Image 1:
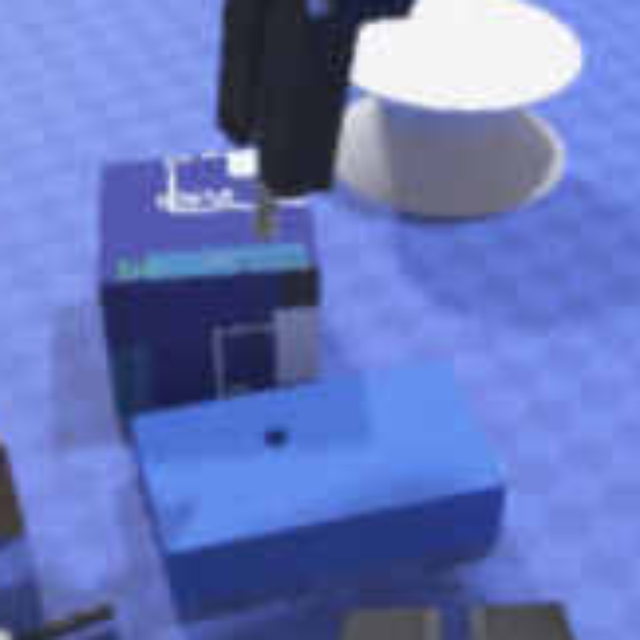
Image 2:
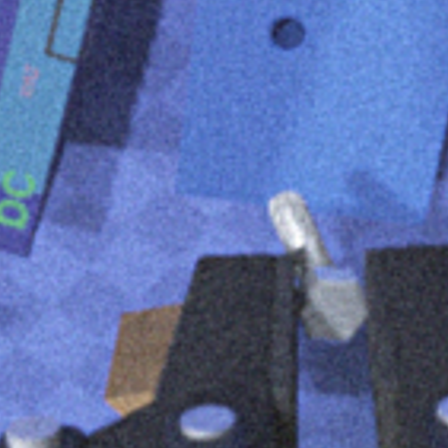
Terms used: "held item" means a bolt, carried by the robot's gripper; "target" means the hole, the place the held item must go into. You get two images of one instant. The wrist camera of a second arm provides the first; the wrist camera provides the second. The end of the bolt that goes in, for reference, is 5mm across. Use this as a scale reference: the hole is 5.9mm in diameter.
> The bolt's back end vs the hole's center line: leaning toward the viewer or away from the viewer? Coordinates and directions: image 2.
Toward

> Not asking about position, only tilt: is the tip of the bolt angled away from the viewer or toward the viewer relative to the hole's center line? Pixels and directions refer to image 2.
Away

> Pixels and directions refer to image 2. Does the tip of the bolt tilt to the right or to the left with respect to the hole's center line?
Left

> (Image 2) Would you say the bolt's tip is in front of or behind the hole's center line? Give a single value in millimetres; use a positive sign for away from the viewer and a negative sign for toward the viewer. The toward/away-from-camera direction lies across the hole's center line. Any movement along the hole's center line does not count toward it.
1.3

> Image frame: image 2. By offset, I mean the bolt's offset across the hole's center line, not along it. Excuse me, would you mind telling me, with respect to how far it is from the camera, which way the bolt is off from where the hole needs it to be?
Too far from the camera
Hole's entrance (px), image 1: [275, 435]
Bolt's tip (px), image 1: [264, 232]
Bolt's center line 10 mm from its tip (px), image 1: [268, 198]
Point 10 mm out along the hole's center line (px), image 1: [274, 405]
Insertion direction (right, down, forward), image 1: [-0.05, 0.62, 0.79]
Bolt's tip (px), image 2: [287, 207]
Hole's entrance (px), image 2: [287, 35]
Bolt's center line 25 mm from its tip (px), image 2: [327, 298]
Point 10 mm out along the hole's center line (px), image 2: [287, 57]
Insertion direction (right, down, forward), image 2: [0.00, -0.48, 0.88]
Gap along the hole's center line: 60.7 mm
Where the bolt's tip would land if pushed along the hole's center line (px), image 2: [288, 42]
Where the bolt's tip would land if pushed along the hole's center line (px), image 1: [270, 437]

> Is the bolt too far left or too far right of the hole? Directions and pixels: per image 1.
left
